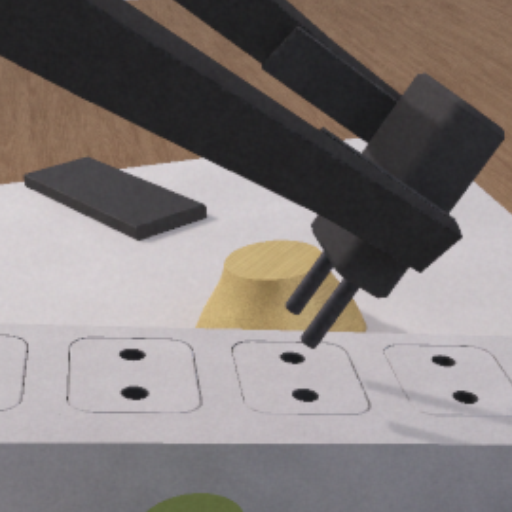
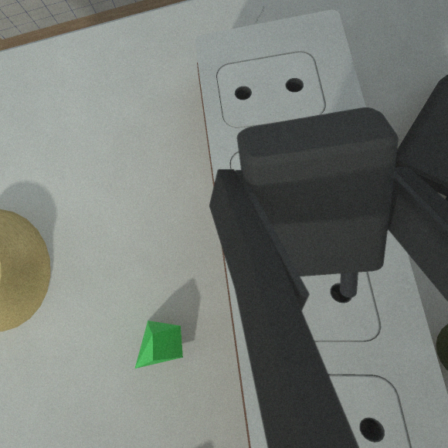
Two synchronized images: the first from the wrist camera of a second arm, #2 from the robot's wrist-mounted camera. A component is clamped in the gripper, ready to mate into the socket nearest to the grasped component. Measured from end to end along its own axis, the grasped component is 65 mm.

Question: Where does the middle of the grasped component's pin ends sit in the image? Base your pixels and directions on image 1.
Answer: (298, 327)
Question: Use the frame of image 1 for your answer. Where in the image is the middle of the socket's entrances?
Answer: (298, 375)
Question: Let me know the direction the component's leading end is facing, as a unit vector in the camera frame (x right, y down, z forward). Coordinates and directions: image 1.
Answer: [-0.57, 0.79, 0.22]
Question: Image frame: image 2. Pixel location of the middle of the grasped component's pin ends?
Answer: (313, 294)
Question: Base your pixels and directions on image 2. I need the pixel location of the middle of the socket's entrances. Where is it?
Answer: (309, 293)
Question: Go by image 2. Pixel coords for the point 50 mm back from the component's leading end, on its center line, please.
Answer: (312, 178)
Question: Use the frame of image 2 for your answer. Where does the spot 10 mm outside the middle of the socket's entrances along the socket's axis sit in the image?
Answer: (314, 291)
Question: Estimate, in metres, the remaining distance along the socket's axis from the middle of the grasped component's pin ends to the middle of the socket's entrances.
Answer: 0.0128 m
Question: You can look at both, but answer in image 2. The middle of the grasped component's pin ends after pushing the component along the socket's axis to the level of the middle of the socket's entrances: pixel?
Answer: (308, 298)
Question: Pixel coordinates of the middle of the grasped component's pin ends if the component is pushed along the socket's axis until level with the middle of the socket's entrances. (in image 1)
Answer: (293, 374)
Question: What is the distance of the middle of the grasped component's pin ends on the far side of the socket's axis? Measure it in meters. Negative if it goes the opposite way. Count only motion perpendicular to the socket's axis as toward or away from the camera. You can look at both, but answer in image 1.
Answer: +0.0004
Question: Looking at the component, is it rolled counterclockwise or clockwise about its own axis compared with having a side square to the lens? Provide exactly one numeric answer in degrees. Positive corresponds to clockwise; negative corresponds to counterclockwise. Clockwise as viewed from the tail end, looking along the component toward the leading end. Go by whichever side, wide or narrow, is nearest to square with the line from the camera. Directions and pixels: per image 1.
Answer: -24
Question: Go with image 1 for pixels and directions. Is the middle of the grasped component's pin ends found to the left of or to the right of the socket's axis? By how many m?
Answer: left, 0.0014 m
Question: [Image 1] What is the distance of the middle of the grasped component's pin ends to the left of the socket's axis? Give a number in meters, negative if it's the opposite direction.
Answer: +0.0014
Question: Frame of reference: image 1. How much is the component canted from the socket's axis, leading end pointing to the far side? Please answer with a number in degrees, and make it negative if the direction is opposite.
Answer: -9
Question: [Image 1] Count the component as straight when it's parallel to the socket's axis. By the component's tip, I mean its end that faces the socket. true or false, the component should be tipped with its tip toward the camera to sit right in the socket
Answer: false
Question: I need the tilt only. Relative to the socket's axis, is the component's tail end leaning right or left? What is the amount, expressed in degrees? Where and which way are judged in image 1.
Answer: right, 28 degrees
